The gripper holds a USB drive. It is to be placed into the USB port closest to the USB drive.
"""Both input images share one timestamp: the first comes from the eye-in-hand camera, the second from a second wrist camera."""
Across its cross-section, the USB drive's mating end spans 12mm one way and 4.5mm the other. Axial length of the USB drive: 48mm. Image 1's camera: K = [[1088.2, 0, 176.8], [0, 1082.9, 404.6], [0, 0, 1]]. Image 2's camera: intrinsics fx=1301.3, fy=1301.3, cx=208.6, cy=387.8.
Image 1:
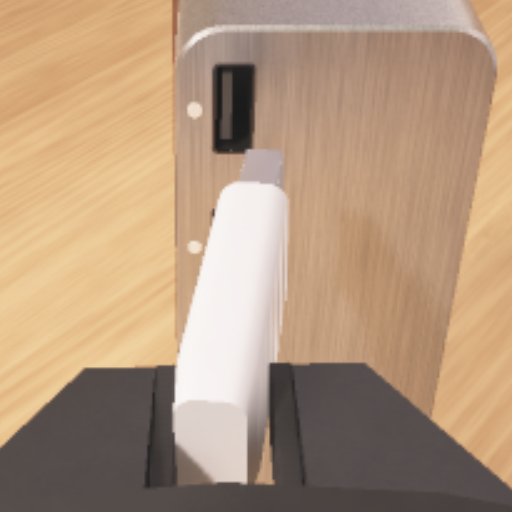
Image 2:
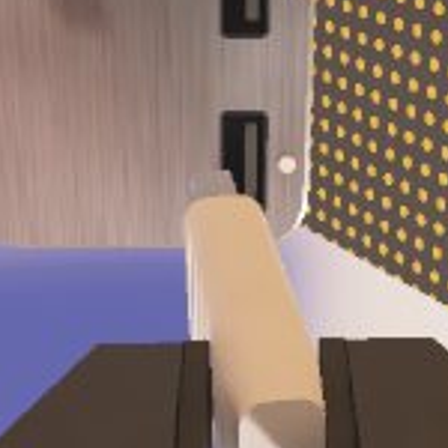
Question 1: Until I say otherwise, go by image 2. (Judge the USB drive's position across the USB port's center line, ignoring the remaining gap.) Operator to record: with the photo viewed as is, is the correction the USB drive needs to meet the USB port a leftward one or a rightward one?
Rightward

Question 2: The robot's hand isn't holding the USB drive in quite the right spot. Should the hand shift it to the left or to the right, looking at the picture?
It should shift it to the right.

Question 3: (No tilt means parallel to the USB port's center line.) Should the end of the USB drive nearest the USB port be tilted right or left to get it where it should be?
right

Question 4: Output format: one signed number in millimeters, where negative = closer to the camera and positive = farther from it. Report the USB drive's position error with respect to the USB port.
-1.1

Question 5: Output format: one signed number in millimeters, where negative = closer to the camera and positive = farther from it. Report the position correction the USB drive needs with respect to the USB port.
1.1
